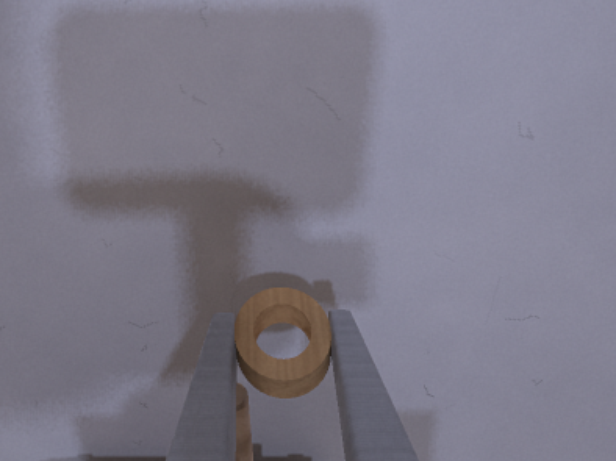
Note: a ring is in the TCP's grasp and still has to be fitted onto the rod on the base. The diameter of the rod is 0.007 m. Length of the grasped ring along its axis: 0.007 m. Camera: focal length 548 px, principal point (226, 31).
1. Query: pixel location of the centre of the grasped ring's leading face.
(283, 349)
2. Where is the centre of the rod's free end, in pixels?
(233, 394)
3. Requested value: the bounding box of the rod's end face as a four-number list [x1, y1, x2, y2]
[221, 383, 244, 406]
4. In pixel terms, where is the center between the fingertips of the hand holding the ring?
(281, 324)
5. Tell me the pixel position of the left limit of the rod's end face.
(221, 395)
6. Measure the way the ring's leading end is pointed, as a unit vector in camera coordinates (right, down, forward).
[0.08, 0.88, 0.47]
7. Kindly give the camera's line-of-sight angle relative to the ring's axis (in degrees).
31
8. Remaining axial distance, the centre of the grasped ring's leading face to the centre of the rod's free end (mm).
15 mm
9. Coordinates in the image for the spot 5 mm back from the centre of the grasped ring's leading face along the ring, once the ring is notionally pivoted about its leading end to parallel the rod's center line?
(282, 333)
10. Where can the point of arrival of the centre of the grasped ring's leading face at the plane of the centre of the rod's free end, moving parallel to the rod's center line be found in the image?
(285, 393)
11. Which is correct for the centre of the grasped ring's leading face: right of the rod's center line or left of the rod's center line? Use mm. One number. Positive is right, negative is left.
12
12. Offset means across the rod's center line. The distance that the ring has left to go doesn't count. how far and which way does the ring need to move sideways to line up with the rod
12 mm left
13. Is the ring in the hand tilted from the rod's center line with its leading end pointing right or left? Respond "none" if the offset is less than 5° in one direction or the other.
none
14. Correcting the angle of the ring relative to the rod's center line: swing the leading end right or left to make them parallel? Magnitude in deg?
1° left
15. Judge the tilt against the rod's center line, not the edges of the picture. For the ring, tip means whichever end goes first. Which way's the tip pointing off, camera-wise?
Away from the camera.
